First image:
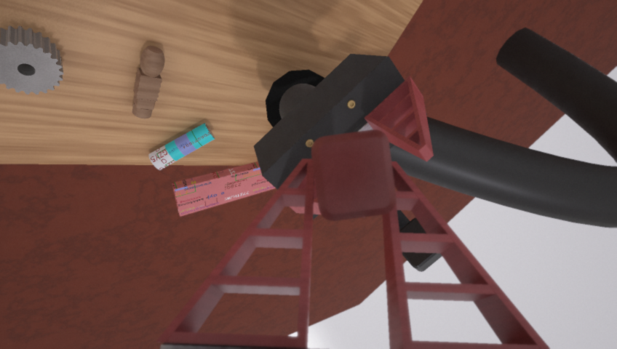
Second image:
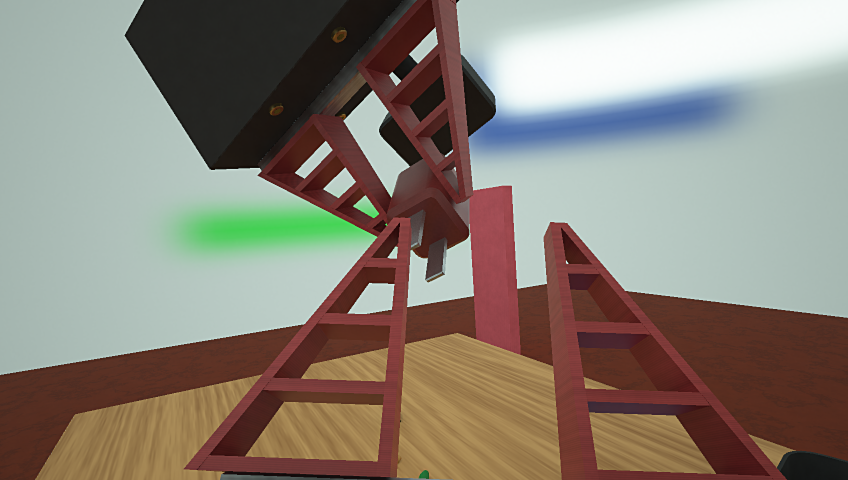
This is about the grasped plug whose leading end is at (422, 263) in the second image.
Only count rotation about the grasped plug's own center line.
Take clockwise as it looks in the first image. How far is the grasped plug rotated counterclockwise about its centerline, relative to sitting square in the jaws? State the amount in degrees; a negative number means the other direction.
9
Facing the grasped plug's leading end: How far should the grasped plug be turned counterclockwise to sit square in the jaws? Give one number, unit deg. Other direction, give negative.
9
